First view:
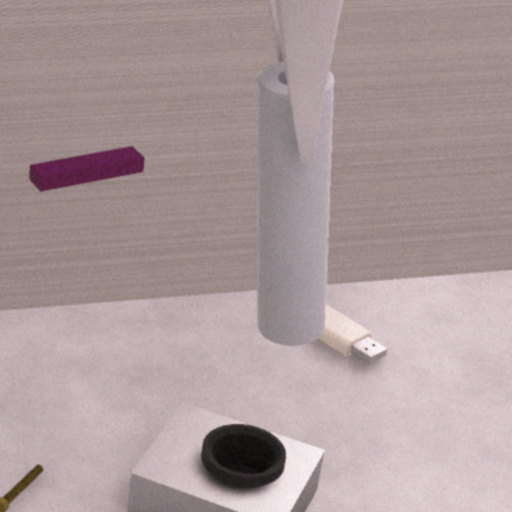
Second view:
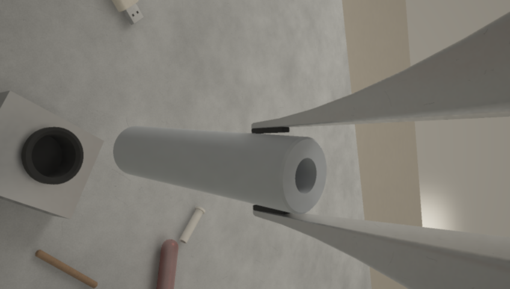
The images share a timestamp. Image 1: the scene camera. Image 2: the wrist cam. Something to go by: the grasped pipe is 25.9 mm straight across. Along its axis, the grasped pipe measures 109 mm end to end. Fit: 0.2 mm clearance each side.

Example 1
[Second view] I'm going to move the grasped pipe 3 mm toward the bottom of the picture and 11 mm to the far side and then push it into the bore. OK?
No. That move goes the wrong way. Swing the grasped pipe's back end 5° toward the top of the picture and 7° to the far side, pivoting on its tip. Shift the grasped pipe 3 mm toward the bottom of the picture and 11 mm to the near side. Then slide it straight in.
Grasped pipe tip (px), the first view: [291, 324]
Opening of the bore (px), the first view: [244, 449]
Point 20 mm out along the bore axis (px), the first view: [250, 411]
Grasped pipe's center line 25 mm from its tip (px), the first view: [292, 273]
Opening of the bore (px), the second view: [56, 155]
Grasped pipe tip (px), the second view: [136, 150]
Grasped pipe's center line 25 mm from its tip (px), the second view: [163, 154]
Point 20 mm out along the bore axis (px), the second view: [74, 155]
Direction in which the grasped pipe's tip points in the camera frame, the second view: [-0.72, -0.07, 0.69]
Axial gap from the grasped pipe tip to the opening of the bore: 61 mm
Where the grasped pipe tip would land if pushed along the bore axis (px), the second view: [74, 150]
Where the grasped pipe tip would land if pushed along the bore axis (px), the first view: [271, 447]

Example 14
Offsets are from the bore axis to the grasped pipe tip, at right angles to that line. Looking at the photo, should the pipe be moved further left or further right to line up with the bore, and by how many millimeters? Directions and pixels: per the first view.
Further left, 10 mm

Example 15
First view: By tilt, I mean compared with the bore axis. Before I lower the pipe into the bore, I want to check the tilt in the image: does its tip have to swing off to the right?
No

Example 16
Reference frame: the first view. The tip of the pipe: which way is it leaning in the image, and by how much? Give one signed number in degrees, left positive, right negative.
-6°
